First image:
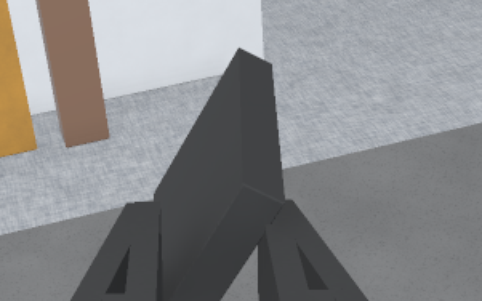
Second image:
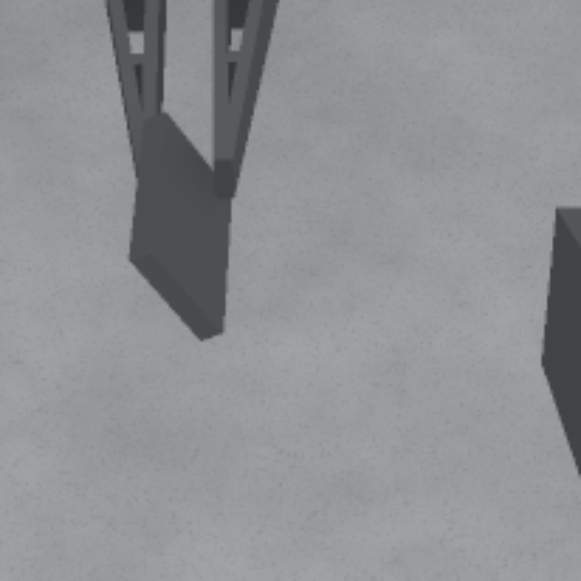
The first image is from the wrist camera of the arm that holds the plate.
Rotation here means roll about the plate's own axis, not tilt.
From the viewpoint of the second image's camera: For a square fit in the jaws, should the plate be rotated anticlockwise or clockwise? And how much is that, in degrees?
28° clockwise

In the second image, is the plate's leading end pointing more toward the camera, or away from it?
Toward

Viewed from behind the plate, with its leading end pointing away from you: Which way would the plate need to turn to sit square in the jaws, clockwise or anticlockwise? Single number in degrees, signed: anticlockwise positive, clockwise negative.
28

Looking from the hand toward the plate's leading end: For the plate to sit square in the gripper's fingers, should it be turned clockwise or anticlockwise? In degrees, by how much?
28° anticlockwise

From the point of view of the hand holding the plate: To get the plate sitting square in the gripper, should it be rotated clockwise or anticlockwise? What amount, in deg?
28° anticlockwise
